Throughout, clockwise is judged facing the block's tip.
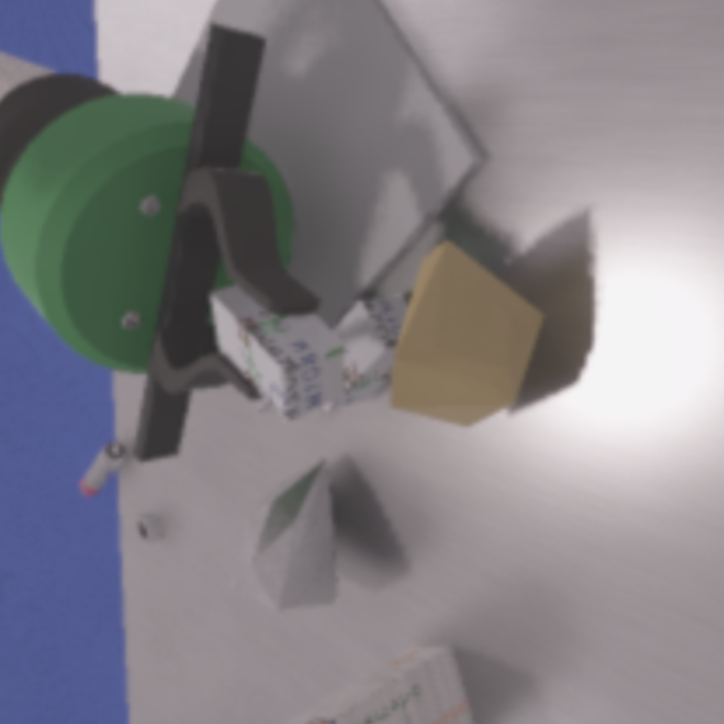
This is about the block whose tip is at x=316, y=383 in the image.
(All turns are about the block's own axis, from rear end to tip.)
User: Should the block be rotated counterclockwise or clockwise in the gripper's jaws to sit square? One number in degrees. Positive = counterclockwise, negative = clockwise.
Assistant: -20
